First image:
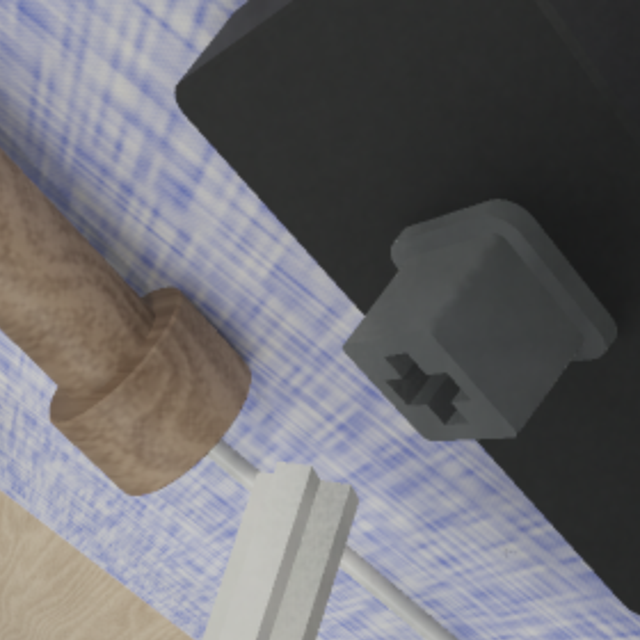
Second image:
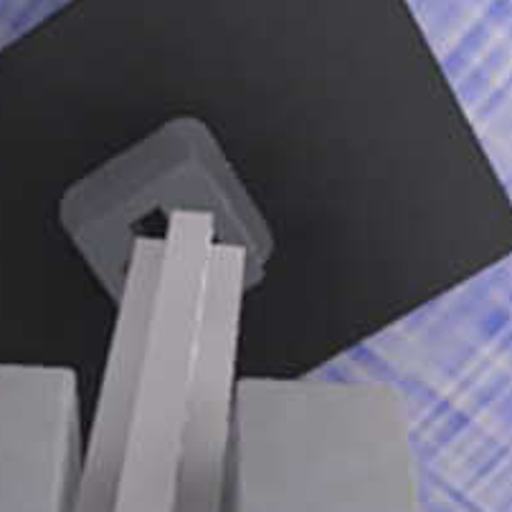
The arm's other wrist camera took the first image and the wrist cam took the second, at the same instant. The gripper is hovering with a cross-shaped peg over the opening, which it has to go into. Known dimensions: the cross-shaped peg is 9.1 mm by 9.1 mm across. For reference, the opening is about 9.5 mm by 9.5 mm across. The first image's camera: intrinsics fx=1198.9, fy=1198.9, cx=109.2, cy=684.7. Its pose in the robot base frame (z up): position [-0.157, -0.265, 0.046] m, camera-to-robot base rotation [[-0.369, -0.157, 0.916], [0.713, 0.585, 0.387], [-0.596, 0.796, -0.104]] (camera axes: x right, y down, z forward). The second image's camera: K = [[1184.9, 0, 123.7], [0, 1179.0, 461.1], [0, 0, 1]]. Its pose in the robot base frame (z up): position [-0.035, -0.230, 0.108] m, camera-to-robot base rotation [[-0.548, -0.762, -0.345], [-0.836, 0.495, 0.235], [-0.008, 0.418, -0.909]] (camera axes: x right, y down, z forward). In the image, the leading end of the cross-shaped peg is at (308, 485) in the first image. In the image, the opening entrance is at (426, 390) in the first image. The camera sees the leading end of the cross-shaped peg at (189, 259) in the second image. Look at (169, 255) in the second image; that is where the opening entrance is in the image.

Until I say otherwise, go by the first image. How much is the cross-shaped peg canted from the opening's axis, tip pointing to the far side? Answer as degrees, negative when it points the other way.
3
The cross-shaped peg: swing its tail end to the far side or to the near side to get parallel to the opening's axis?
far side
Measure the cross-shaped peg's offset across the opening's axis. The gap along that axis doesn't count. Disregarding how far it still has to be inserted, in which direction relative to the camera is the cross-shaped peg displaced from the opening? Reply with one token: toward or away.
away
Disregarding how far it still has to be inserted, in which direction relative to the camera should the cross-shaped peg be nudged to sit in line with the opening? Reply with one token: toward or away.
toward
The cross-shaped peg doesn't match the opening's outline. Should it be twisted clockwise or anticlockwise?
anticlockwise
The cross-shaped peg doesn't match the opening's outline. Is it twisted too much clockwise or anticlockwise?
clockwise
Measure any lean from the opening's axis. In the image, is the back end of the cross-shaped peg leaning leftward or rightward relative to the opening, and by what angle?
Rightward, 18°
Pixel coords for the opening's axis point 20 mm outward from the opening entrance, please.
(301, 559)
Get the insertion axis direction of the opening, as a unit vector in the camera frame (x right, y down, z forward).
[0.60, -0.80, 0.10]
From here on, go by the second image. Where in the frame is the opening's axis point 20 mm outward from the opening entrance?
(176, 319)
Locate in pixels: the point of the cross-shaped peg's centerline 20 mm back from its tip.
(166, 404)
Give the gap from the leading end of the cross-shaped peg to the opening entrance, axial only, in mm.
14
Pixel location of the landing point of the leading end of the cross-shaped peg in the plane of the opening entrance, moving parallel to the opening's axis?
(183, 222)
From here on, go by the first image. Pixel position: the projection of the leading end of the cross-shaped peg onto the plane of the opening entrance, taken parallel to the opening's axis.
(394, 370)
